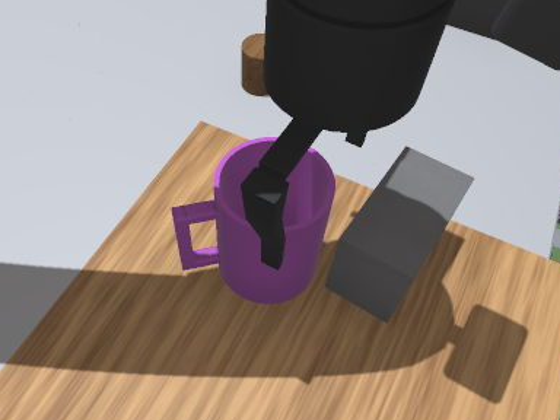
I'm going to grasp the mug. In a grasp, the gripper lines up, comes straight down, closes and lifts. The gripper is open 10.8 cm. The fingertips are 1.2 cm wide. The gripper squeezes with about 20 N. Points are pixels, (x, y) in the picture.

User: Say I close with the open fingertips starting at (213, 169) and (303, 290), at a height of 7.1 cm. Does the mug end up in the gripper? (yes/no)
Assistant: yes
